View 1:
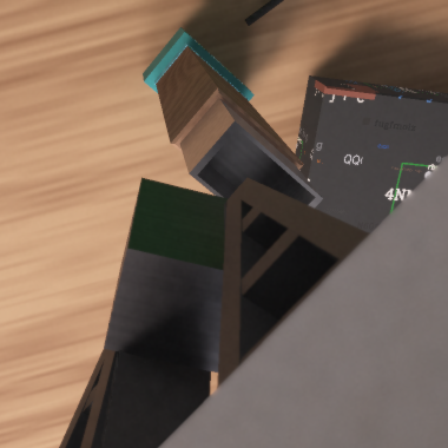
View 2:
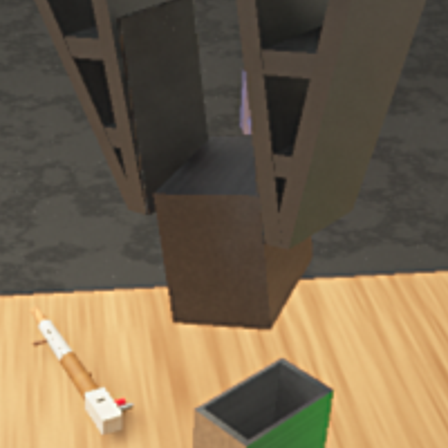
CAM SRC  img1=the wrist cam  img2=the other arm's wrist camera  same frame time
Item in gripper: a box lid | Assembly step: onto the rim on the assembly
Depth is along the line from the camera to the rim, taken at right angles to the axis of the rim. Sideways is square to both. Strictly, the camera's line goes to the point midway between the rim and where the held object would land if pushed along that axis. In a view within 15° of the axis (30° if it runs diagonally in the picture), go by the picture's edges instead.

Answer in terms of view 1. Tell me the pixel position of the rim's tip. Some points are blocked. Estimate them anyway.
(257, 186)

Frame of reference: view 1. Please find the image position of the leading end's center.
(210, 242)

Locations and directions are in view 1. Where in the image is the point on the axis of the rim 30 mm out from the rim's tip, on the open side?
(291, 244)

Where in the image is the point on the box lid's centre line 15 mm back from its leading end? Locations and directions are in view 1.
(209, 293)

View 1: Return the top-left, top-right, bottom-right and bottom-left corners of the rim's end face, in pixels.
(234, 120), (323, 198), (278, 247), (188, 173)

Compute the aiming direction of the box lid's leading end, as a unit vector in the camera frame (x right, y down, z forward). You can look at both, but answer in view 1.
[0.00, -0.52, 0.85]

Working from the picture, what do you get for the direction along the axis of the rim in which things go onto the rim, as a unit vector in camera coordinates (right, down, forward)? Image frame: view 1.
[-0.11, -0.38, 0.92]

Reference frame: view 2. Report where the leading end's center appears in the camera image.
(245, 290)

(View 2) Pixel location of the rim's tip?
(265, 399)

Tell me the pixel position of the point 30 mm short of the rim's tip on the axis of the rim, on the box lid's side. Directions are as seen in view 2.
(280, 243)

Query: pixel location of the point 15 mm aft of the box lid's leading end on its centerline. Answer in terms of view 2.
(237, 205)

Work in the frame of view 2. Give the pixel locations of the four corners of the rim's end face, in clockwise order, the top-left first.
(193, 409), (282, 357), (334, 389), (245, 446)

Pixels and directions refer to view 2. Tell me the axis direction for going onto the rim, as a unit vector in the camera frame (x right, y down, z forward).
[0.01, 0.80, 0.59]

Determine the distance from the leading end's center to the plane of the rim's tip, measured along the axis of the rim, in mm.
14.9

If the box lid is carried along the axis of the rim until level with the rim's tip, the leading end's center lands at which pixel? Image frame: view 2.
(240, 361)

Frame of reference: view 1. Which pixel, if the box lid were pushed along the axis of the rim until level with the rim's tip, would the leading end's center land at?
(201, 213)

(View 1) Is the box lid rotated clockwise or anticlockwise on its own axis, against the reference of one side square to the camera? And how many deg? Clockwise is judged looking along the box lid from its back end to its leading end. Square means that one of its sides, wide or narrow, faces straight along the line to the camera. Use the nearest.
14° clockwise

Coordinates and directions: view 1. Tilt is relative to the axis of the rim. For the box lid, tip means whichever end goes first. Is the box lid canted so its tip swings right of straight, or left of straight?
Right

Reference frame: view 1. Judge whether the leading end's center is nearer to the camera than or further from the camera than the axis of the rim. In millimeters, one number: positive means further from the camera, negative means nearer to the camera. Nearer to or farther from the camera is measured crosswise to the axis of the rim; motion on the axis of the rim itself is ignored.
+0.4

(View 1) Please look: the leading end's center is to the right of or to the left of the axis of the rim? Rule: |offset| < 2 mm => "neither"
Left

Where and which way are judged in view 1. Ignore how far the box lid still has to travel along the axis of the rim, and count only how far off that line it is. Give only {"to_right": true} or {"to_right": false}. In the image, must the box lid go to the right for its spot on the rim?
{"to_right": true}

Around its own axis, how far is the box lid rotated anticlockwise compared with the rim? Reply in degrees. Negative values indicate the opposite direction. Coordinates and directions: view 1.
+27

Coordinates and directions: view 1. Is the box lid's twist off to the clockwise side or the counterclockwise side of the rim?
counterclockwise

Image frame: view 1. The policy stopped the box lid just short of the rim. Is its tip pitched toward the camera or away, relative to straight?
Its tip is pitched toward the camera.

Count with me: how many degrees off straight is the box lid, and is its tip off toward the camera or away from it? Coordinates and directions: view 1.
6 degrees, toward the camera.

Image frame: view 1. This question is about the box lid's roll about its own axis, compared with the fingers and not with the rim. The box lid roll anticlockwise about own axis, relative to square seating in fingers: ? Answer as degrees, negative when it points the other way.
+23
